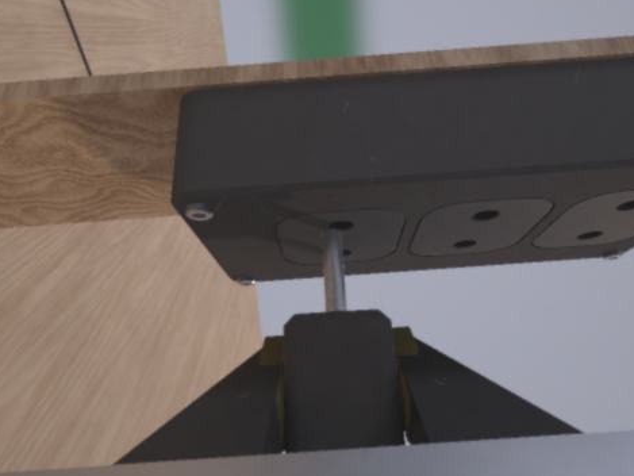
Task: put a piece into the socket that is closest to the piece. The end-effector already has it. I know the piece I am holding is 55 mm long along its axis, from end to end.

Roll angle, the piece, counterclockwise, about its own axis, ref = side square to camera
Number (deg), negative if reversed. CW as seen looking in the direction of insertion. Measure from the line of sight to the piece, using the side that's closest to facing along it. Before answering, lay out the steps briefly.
Across its tip, its midline runs from (323, 244) to (340, 242)
Square to the camera, that would run from (323, 244) to (340, 242)
So it's rolled about 0°
Final answer: 0

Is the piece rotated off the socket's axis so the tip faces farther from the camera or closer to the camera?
closer

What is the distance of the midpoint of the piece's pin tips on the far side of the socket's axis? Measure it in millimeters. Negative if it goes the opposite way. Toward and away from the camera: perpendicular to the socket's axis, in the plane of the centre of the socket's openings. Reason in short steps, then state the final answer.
Tip at (331, 243), socket at (339, 240)
Gap along the axis ≈ 0.5 mm
Pushed straight in, it lands at (331, 241)
Its miss has a component of 0.0 px farther from the camera
Scale that way ≈ 1.41 px/mm
Offset = 0.0 / 1.41 = 0.0 mm
Final answer: 0.0

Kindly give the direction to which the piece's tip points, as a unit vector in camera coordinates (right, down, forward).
[-0.05, -0.90, 0.44]

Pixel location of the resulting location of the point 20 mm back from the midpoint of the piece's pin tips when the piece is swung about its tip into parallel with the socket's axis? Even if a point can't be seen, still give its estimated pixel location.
(338, 330)

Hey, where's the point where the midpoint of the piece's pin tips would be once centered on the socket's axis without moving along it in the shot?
(340, 242)
